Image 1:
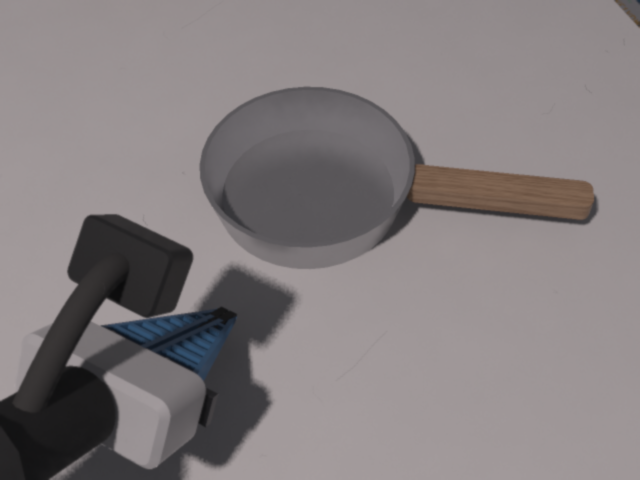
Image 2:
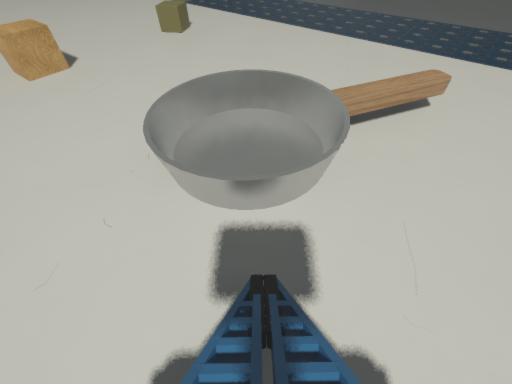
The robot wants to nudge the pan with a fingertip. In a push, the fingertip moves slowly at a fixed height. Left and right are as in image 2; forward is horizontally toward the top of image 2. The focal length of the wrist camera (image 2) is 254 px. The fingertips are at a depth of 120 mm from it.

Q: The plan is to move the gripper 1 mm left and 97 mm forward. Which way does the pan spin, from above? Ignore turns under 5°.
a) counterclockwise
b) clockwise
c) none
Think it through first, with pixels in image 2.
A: The push goes from (263, 281) to (259, 152).
In image 2, it goes mostly up.
The center of mass is at (259, 135).
The push's line passes through the center of mass.
Pushing up, through the center of mass, slides it with almost no turn.
Answer: c

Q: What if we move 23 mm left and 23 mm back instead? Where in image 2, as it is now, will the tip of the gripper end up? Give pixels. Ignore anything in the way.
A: (209, 336)
